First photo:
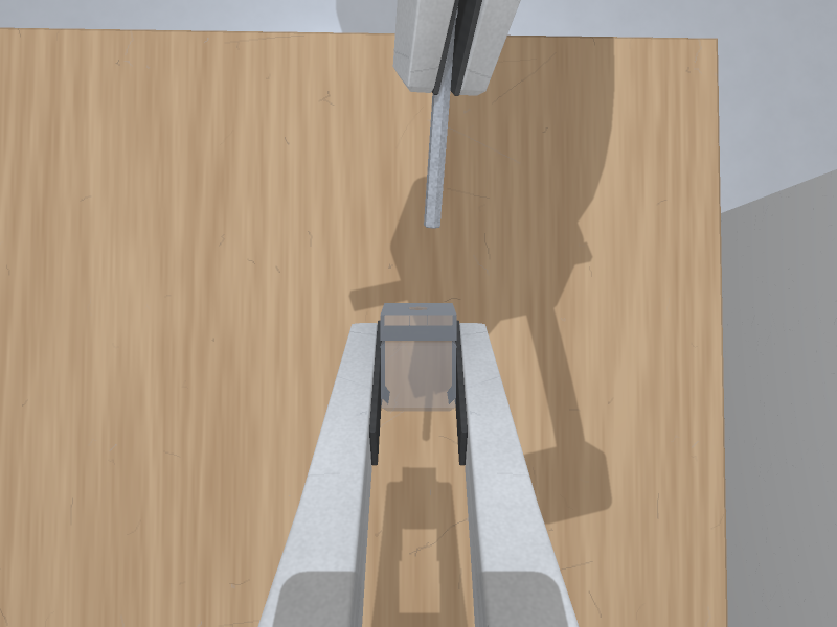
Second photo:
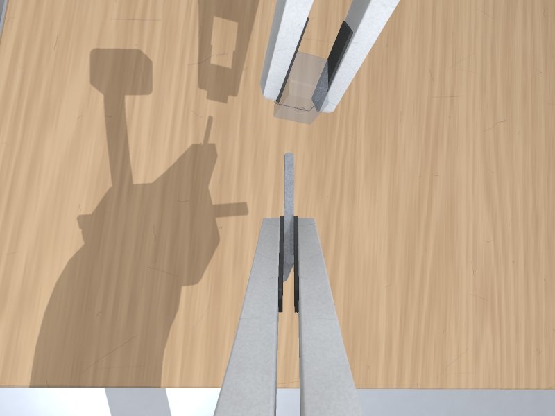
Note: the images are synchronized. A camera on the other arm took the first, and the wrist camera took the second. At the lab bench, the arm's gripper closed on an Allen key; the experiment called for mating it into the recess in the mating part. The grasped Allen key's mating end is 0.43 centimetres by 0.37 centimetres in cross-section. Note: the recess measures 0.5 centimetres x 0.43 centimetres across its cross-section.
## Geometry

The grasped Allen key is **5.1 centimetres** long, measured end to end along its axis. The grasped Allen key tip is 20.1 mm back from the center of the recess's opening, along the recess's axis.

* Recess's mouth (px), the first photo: [418, 308]
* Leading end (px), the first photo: [431, 226]
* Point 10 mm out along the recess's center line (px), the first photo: [418, 268]
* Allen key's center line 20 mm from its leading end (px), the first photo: [437, 144]
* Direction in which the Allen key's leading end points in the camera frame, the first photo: [-0.06, 0.94, 0.34]
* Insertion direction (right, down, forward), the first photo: [0.00, 0.99, 0.17]
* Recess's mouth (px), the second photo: [300, 110]
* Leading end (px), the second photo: [289, 155]
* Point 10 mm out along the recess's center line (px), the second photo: [300, 130]
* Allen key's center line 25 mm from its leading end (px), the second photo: [288, 205]
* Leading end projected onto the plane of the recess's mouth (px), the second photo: [289, 114]
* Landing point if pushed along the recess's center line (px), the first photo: [431, 305]

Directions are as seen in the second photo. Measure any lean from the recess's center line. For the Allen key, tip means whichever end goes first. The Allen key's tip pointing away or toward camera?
away

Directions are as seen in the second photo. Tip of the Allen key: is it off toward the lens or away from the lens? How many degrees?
Away from the lens, 10.8°

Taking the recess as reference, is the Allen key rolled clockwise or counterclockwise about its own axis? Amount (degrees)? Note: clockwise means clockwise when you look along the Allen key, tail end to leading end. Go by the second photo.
Unclear from this view: somewhere between 13.0 degrees clockwise and 23.0 degrees counterclockwise. I'd look again from closer, or from another side.

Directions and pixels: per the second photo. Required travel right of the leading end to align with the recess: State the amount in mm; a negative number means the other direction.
5

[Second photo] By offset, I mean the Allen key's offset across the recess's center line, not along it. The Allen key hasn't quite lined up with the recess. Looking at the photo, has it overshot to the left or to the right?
It has overshot to the left.

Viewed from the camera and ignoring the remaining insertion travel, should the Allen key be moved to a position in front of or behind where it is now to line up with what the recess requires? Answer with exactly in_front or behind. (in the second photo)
in_front

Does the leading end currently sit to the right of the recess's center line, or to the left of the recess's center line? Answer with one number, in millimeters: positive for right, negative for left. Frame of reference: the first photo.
3

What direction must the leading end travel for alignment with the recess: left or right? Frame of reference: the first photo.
Left
